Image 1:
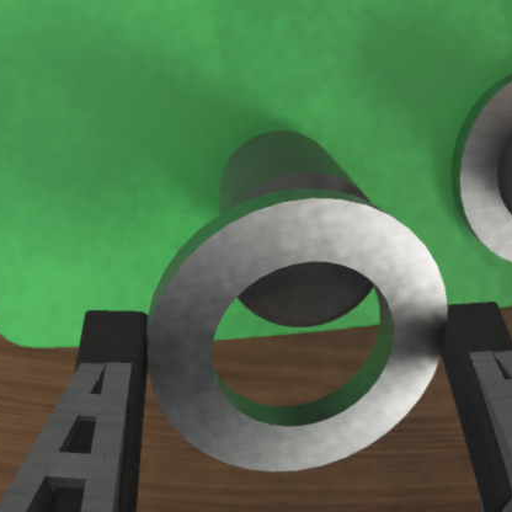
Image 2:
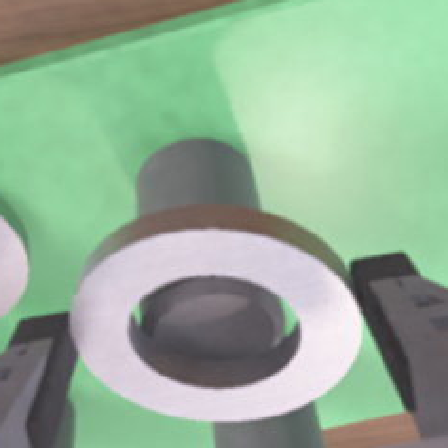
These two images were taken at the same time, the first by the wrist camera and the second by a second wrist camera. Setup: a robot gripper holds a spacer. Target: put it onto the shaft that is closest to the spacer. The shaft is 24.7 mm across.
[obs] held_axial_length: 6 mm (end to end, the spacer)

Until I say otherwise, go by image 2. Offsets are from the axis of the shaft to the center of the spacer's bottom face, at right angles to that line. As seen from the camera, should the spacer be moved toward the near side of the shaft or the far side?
far

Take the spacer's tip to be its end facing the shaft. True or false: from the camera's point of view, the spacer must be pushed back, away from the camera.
True

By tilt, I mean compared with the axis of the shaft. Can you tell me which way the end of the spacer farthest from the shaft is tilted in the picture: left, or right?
Left

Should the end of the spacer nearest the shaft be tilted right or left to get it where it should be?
left
